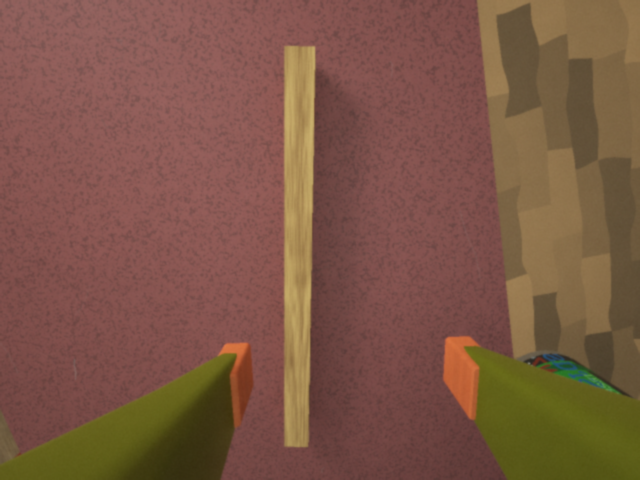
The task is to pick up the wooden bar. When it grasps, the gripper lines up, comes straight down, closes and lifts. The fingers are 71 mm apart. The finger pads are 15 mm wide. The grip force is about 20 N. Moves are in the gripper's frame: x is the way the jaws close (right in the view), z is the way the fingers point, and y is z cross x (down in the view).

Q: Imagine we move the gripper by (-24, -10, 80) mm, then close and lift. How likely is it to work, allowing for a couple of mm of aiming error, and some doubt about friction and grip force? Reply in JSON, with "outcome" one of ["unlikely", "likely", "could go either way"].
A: {"outcome": "could go either way"}

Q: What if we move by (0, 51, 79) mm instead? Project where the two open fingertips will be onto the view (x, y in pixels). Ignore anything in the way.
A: (283, 362) and (387, 359)

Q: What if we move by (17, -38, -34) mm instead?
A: (281, 300) and (592, 291)

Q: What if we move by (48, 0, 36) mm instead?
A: (364, 318) and (506, 314)

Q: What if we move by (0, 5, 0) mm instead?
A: (253, 378) and (443, 372)

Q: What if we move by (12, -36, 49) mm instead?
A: (292, 244) and (428, 240)

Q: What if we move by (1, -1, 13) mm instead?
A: (261, 343) and (432, 338)

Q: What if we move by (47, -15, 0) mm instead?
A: (380, 324) and (574, 318)

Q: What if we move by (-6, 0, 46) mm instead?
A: (260, 312) and (393, 309)
